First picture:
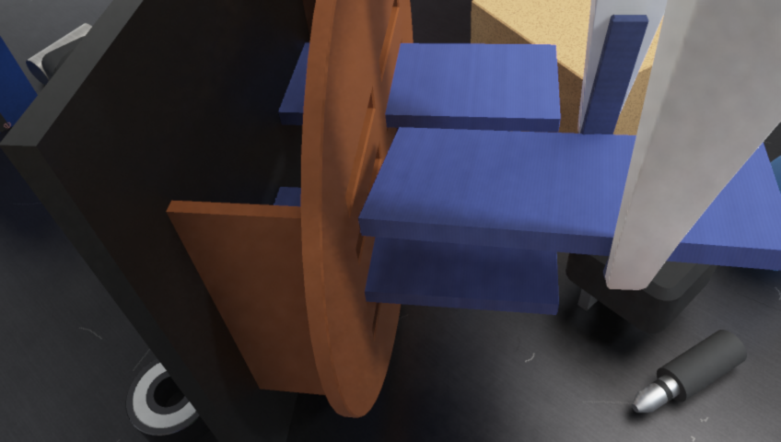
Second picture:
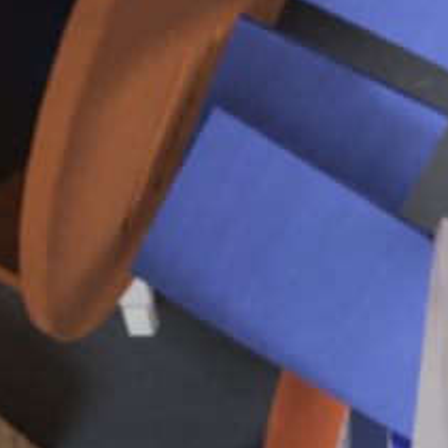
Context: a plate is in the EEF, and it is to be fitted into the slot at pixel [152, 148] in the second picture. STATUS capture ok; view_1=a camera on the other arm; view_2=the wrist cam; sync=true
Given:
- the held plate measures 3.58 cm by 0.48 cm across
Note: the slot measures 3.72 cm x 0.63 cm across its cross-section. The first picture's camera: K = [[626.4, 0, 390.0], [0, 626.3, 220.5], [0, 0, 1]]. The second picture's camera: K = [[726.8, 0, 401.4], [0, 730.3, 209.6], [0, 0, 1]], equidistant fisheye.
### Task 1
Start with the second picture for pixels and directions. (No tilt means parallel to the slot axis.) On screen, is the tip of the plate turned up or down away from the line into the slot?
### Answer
up
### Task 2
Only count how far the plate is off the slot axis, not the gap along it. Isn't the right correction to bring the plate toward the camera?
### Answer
Yes
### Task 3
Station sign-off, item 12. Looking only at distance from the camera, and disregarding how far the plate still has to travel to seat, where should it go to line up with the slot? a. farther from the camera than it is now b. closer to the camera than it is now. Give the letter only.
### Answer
b
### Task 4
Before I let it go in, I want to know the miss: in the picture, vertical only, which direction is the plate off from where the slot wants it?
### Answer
Down
